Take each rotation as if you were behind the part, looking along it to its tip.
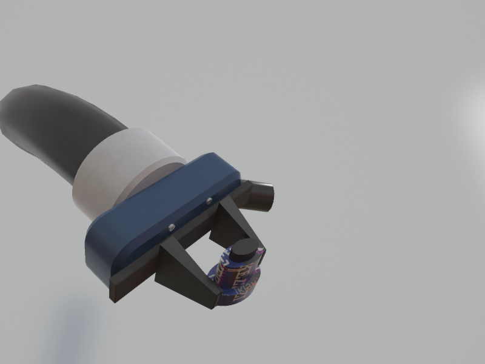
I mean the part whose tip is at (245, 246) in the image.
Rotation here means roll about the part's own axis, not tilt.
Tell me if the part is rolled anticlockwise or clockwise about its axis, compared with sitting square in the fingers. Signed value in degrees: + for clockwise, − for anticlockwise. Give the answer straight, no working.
-17
